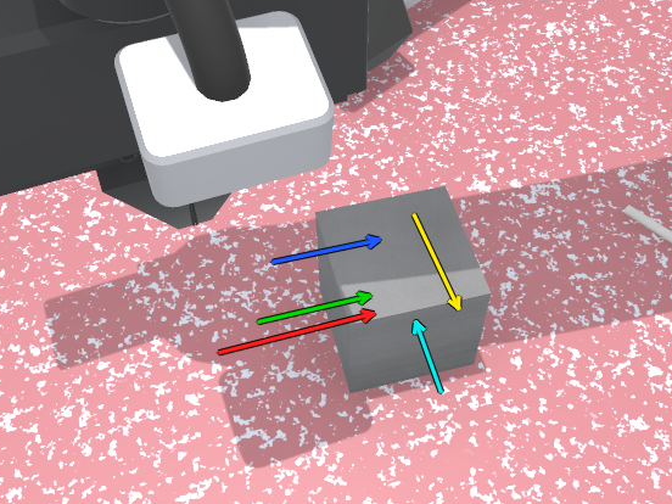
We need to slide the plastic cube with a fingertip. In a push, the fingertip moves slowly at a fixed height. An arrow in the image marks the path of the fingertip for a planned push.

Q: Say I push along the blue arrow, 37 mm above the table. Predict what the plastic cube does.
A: It slides, and turns clockwise by about 35° (seen from above).

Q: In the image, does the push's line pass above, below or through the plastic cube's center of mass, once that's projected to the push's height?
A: Above it

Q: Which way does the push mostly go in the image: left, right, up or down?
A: right

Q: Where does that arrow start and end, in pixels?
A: From [273, 262] to [378, 239]
